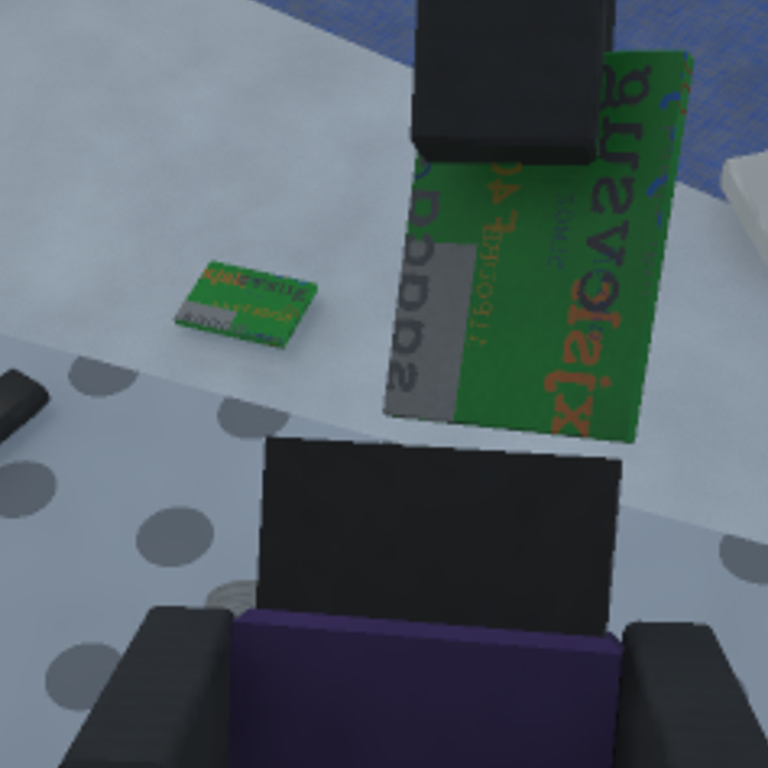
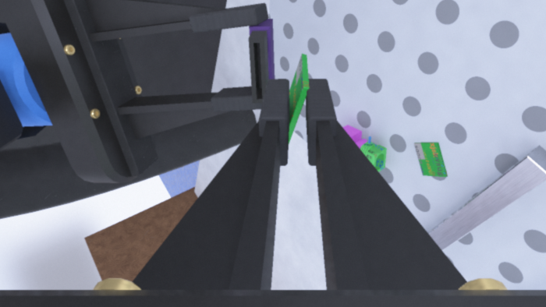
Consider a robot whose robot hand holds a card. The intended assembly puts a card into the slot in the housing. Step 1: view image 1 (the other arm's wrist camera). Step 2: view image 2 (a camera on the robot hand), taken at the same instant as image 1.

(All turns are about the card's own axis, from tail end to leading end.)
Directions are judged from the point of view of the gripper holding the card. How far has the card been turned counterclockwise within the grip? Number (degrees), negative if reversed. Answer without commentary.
-18

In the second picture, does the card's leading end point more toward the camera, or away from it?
away

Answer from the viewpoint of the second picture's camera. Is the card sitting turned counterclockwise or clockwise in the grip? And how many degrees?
18° clockwise

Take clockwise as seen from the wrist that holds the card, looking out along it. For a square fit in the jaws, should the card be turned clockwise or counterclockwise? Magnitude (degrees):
18° counterclockwise

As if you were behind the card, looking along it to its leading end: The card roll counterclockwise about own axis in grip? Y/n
no
